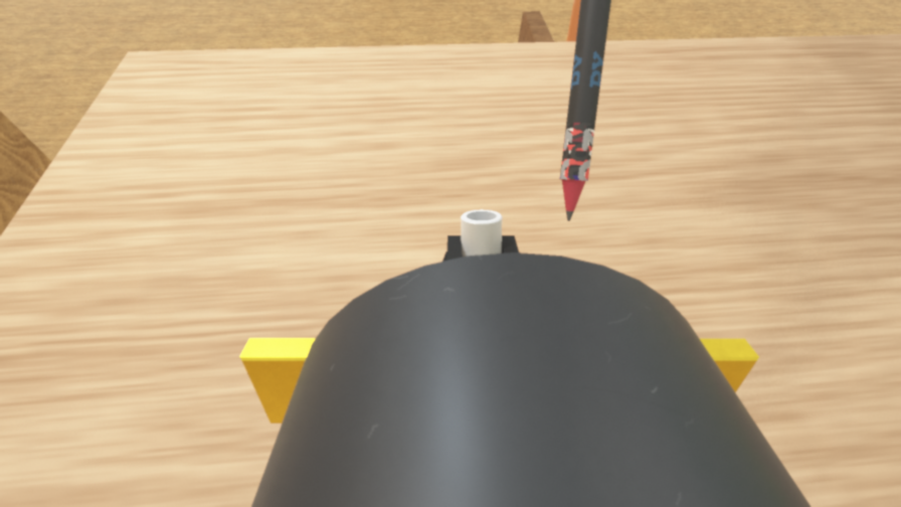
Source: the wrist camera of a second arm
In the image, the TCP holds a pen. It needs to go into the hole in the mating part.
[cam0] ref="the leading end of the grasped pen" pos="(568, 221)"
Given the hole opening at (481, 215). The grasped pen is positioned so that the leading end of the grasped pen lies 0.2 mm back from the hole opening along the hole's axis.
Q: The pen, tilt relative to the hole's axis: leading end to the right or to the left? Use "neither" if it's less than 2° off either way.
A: left
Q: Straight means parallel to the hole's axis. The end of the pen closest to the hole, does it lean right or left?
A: It leans left.
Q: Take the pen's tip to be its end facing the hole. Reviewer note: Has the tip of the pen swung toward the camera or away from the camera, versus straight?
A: The tip has swung 15° toward the camera.
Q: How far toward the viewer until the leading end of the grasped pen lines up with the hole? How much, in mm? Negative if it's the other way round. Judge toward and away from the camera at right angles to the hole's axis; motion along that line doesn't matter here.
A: -3
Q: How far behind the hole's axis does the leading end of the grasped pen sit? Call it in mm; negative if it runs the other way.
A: -3
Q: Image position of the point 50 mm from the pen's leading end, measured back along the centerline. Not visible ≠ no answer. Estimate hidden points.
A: (590, 41)
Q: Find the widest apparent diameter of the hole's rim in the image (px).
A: 31 px
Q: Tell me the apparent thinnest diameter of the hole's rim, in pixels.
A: 10 px
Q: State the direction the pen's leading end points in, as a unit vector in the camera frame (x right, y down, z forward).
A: [-0.07, 0.98, 0.17]
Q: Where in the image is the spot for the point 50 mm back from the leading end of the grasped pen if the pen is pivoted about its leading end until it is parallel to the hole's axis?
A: (587, 30)
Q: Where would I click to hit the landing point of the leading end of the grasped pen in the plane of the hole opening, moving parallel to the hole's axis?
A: (568, 221)
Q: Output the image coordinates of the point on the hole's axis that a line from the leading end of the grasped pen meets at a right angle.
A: (481, 215)
